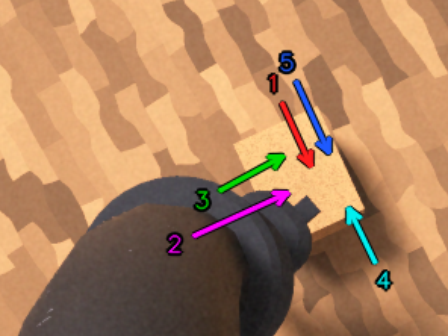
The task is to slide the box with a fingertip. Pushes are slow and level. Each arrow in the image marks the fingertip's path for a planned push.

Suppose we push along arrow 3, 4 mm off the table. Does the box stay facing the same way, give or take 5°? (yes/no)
no

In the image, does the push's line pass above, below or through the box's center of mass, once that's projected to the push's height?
Above it

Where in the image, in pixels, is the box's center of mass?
(302, 184)

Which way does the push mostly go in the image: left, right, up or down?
right

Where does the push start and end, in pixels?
From (220, 190) to (282, 156)
